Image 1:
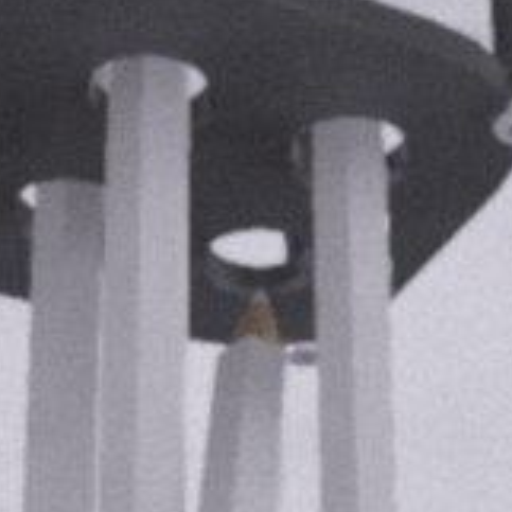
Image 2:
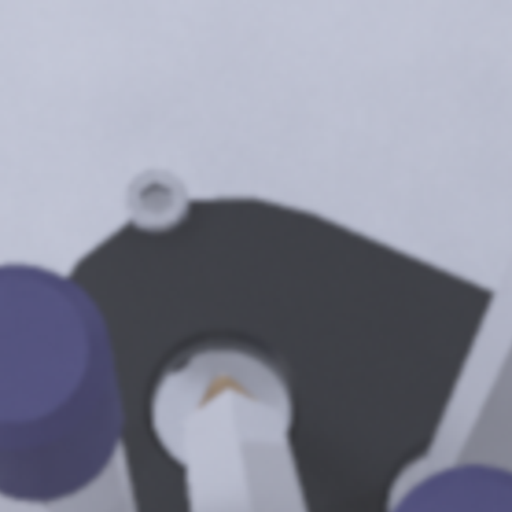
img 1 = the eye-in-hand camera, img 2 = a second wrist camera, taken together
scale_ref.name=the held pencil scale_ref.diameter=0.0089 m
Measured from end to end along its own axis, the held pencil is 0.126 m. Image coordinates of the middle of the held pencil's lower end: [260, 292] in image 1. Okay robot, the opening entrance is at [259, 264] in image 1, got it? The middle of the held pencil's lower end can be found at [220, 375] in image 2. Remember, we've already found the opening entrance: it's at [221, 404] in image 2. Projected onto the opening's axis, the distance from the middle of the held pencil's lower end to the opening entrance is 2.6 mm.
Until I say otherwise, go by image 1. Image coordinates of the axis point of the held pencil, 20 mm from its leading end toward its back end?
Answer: [253, 370]
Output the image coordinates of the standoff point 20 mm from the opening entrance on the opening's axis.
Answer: [260, 413]
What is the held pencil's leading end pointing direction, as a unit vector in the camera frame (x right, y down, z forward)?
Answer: [0.00, -0.58, 0.81]
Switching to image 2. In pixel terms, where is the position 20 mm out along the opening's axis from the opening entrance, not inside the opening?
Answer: [221, 334]
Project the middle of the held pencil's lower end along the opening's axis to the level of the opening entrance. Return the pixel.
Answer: [220, 383]
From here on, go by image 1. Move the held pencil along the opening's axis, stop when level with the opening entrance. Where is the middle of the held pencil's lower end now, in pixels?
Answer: [260, 273]
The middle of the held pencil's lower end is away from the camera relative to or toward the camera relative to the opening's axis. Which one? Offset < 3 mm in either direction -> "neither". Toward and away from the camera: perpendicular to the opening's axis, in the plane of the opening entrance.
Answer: neither
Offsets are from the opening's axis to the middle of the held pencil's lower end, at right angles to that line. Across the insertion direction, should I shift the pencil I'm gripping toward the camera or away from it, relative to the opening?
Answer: I should shift it toward the camera.
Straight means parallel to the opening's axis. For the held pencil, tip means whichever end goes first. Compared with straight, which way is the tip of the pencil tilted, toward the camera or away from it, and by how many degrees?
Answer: Away from the camera, 33°
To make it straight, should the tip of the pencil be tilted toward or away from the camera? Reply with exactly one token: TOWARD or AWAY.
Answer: TOWARD
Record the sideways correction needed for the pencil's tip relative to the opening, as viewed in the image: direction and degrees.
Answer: Left, 2°
